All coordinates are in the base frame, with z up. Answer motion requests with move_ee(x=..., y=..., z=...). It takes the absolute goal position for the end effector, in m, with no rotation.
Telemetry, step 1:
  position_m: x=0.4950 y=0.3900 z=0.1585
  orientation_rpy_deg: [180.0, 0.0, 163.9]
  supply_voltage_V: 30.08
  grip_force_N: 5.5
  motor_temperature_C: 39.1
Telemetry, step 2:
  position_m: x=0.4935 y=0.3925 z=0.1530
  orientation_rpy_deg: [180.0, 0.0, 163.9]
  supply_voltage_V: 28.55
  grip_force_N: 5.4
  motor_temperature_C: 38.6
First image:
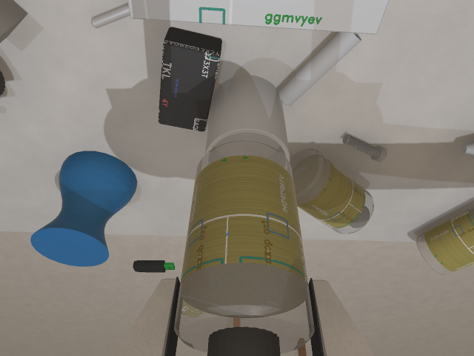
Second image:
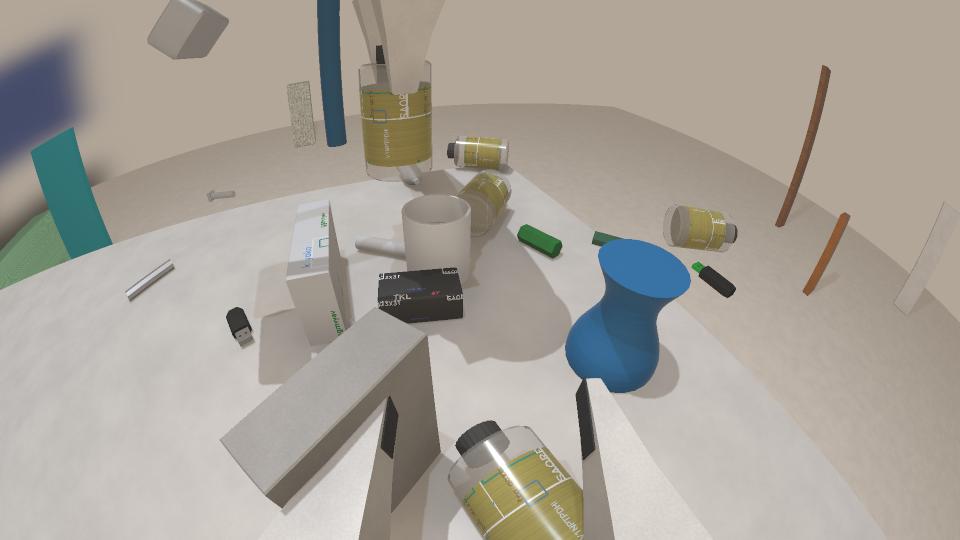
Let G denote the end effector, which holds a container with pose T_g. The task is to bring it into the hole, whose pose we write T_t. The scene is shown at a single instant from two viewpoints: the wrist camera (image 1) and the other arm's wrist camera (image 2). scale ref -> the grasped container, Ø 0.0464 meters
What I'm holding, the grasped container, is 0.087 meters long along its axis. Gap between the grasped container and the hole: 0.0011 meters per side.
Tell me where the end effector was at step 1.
x=0.4950 y=0.3900 z=0.1585
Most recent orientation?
[180.0, 0.0, 163.9]
